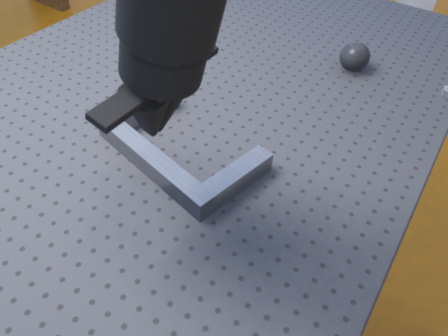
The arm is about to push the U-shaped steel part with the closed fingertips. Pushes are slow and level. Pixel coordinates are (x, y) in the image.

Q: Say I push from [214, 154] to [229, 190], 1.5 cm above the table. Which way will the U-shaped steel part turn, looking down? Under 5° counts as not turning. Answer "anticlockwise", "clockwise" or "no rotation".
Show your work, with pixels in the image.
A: In the image, it goes mostly down.
The center of mass is at [170, 151].
The push's line passes right of the center of mass.
Pushing down, right of the center of mass, turns it clockwise.
Answer: clockwise
